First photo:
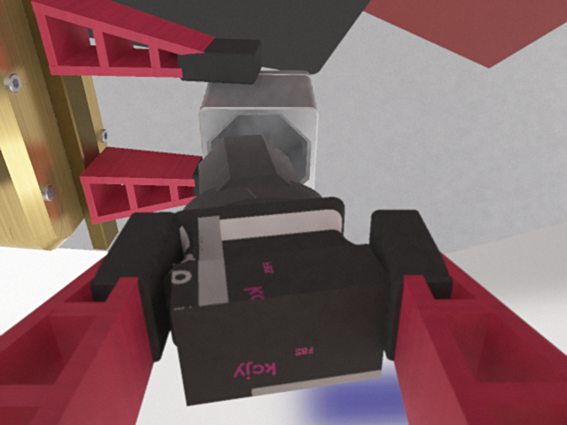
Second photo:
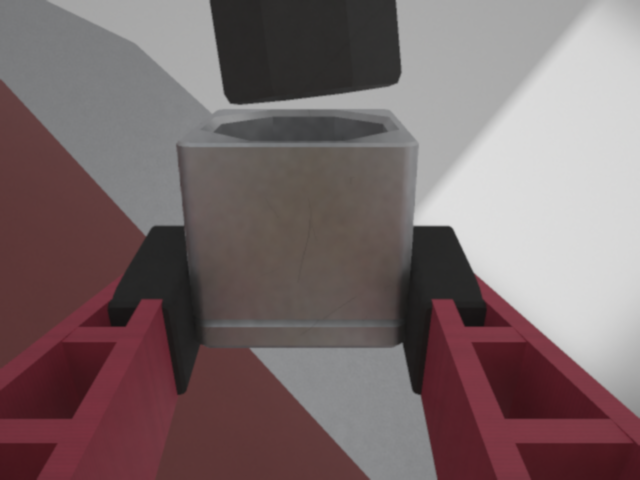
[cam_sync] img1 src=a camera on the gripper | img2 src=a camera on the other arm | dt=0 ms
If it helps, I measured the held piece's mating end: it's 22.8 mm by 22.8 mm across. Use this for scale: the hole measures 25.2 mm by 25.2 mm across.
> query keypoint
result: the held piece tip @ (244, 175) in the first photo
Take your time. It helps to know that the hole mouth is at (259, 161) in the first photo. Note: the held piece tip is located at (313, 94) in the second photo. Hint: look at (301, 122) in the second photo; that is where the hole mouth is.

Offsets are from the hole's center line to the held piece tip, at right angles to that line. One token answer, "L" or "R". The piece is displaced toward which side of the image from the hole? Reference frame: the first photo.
L
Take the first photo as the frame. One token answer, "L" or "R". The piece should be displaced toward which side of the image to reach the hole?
R
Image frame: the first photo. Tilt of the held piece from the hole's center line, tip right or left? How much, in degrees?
left, 8°
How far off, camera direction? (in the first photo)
2.2 mm too far from the camera.
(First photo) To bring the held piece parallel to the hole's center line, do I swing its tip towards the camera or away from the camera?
towards
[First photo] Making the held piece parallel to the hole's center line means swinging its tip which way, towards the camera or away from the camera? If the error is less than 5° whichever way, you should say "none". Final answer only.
towards
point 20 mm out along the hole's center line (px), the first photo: (258, 203)
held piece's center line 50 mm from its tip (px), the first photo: (273, 295)
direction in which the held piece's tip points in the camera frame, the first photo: [-0.17, -0.47, 0.87]
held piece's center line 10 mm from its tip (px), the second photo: (304, 16)
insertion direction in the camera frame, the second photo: [0.00, 0.93, 0.37]
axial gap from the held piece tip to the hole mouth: 4.4 mm
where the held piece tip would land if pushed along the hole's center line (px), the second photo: (314, 127)
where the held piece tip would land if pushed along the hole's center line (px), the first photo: (245, 167)
